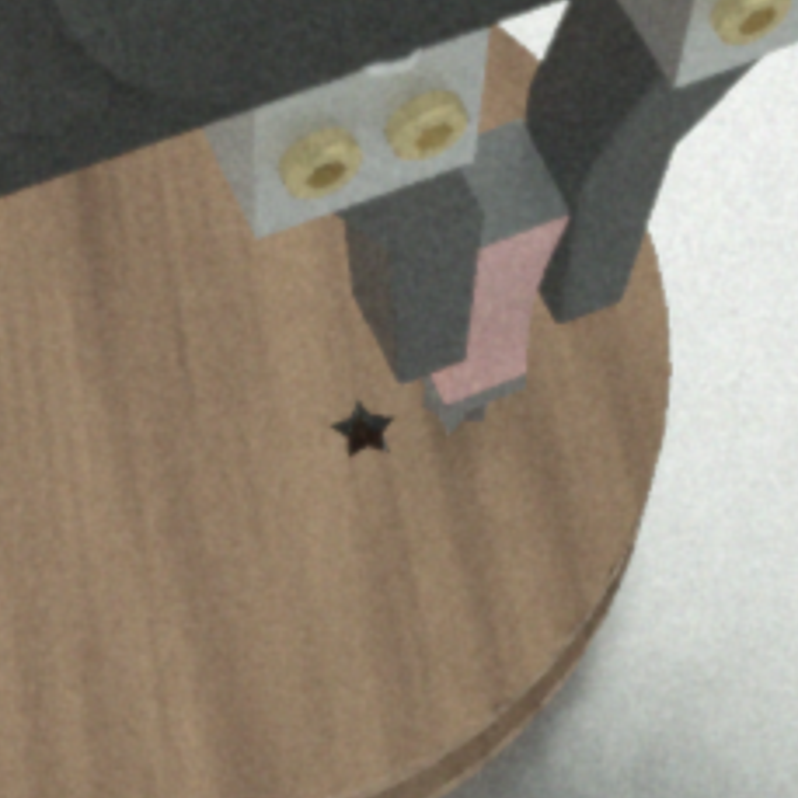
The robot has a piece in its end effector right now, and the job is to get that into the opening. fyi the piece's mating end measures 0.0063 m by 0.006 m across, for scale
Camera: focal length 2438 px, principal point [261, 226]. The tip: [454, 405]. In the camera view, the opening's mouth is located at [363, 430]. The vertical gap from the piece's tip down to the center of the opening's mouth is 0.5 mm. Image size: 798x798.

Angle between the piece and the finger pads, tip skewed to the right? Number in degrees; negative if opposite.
2
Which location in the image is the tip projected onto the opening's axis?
[364, 427]
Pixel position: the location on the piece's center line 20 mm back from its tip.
[469, 327]
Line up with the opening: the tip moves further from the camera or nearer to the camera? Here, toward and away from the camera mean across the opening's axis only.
Nearer
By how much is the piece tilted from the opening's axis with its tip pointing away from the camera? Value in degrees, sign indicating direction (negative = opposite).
7
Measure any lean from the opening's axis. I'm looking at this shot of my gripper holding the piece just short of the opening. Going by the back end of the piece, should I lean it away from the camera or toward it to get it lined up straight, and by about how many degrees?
Away from the camera, 7°
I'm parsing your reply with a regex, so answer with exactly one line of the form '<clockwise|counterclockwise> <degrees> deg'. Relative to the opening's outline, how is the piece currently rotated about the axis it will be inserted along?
counterclockwise 14 deg
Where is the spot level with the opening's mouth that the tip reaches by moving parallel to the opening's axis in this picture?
[454, 408]
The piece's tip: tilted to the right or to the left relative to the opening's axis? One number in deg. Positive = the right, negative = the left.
-1
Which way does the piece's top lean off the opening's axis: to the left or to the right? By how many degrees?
Right, 1 deg
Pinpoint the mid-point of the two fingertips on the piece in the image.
[486, 295]
